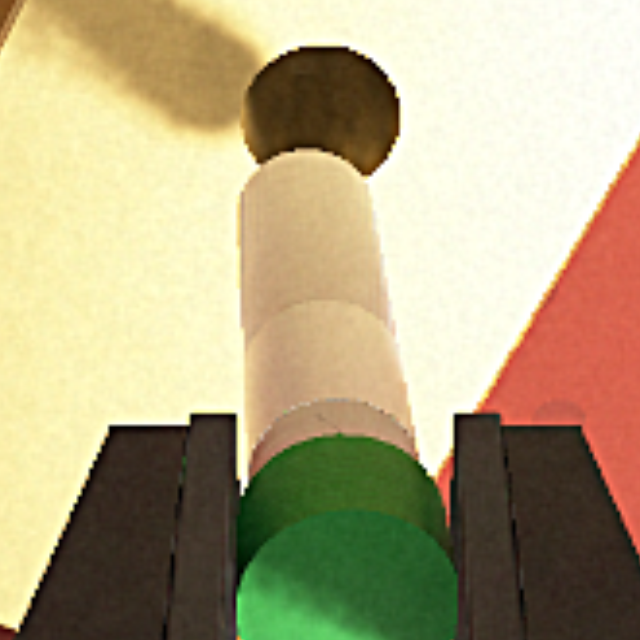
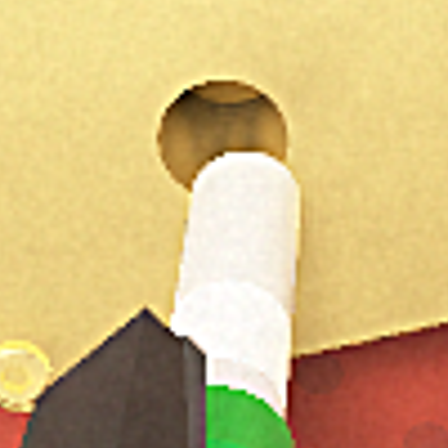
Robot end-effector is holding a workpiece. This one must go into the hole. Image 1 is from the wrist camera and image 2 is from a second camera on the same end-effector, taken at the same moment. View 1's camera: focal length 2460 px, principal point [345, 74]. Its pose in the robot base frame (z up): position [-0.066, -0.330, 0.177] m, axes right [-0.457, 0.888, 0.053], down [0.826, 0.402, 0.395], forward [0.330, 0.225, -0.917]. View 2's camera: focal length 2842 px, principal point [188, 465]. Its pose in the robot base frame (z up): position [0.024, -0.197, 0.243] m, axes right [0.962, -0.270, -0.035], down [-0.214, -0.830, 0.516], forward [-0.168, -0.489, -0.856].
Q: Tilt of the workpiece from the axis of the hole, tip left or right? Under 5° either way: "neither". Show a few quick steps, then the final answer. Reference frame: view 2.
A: Tip at [246, 196]
30 mm back along its center line: [224, 384]
If it were straight, that would be at [239, 376]
The difference has a component of 14.1 px left
At about 13.8 px/mm, that's 14.1 / 13.8 = 1.0 mm
Its rear end leans asin(1.0 / 30) = 2° that way, so its tip points right
Answer: neither
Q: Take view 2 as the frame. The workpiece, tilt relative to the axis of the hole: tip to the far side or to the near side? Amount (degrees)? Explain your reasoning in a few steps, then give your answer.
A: If it were straight, the workpiece would be seen about 26° from end-on
It's seen about 27° from end-on
Its rear end leans 27 - 26 = 1° to the far side, so its tip points to the near side
Answer: 1° to the near side
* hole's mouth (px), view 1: [321, 118]
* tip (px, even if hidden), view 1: [304, 208]
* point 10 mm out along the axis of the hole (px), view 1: [328, 182]
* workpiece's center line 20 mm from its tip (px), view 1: [320, 351]
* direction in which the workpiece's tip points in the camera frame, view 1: [-0.06, -0.36, 0.93]
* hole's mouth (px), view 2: [222, 140]
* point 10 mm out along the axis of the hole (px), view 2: [220, 191]
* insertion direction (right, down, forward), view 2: [0.03, -0.52, 0.86]
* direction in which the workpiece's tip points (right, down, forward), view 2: [0.07, -0.53, 0.84]
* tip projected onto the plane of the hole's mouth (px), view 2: [248, 142]
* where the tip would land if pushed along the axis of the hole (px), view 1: [299, 139]
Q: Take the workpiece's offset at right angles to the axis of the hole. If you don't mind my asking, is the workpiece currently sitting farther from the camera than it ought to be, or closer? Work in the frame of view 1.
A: farther
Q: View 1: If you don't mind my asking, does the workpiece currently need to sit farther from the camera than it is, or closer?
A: closer
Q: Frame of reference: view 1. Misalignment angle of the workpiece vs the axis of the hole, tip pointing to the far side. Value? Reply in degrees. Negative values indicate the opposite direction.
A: +2
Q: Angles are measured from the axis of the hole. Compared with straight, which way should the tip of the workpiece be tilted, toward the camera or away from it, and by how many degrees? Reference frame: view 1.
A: Toward the camera, 2°
